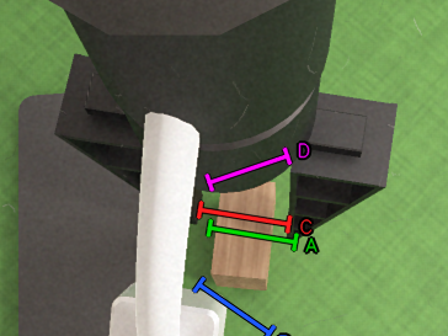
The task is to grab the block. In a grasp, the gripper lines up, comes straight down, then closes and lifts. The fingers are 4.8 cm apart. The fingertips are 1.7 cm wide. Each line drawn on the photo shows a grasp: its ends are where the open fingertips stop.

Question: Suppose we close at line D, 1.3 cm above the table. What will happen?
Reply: A finger catches its edge, and pushes it aside.
